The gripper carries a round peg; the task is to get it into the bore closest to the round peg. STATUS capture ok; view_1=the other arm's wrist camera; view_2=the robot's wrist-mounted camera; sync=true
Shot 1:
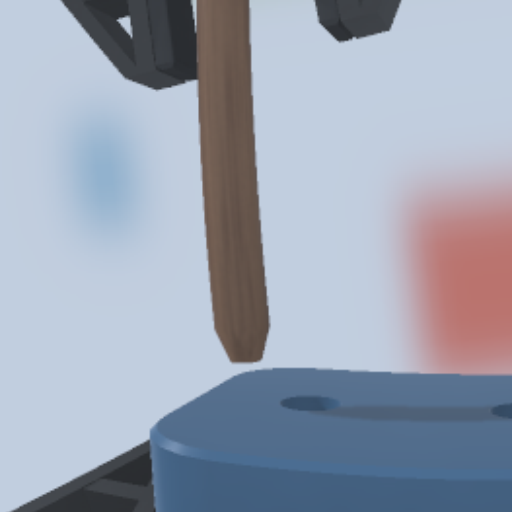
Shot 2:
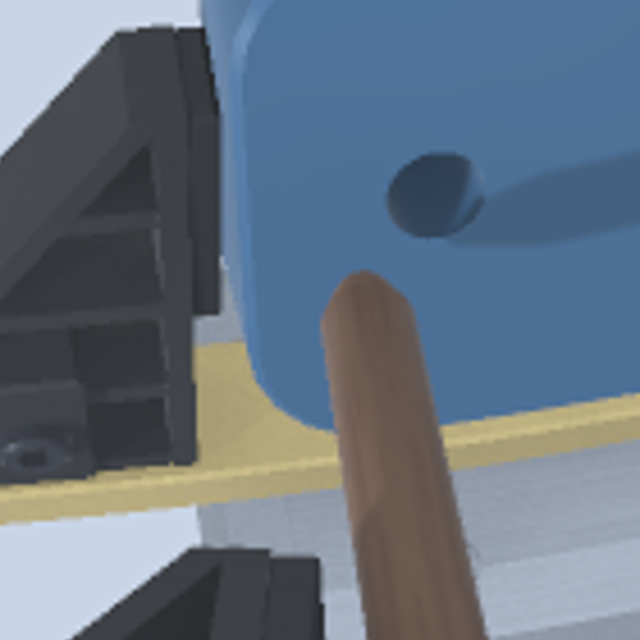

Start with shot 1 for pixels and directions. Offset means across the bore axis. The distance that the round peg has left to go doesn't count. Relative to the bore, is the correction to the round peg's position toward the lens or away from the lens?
Away from the lens
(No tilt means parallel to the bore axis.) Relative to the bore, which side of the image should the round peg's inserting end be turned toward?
Left
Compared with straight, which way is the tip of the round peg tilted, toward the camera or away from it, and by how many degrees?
Toward the camera, 2°
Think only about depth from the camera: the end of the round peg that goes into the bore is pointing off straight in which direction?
Toward the camera
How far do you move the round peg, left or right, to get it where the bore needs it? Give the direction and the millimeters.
6.5 mm right
